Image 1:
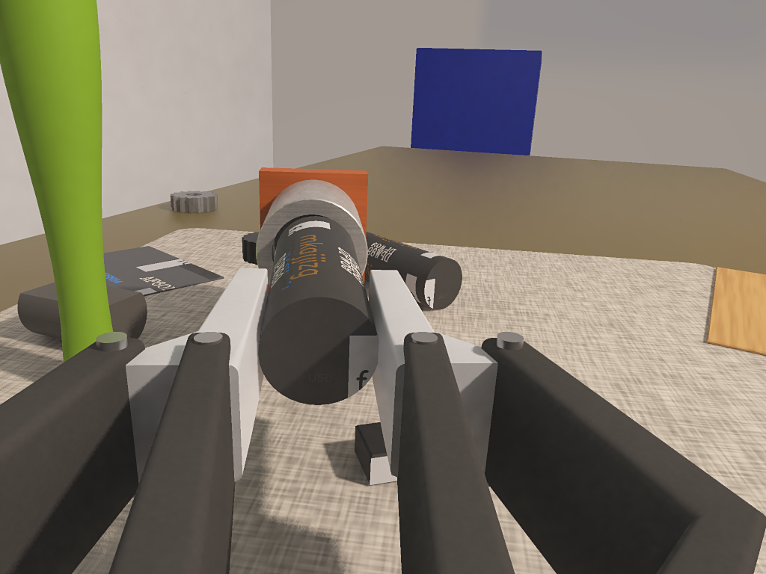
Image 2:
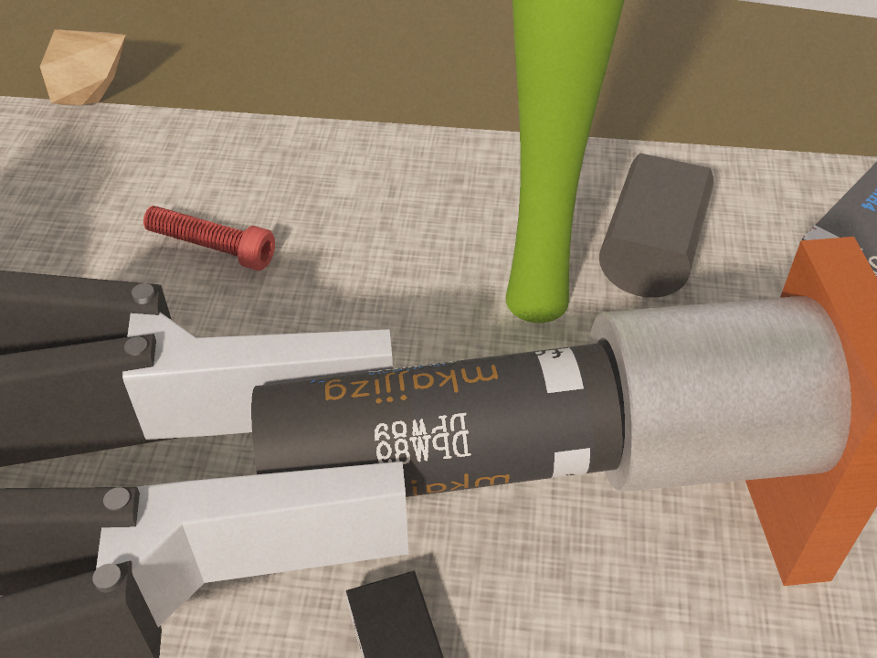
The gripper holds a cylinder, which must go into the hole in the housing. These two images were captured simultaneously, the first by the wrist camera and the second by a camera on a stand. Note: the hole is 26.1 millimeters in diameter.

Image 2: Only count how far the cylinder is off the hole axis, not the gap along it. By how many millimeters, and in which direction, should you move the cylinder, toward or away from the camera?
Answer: 0.6 mm away from the camera

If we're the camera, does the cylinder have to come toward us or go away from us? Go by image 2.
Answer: away from us

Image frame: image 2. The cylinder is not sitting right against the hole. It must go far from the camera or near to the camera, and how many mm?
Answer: Far from the camera, by 0.6 mm.

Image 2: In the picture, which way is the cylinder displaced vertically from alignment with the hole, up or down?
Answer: Down

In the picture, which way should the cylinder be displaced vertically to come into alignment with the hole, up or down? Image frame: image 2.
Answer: Up

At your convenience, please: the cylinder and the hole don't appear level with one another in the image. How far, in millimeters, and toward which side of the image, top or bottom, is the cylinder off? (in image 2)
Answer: Toward the bottom, 0.9 mm

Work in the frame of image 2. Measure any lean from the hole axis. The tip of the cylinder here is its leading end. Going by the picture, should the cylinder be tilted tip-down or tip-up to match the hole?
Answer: tip-down

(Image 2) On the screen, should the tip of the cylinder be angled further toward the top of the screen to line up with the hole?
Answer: No
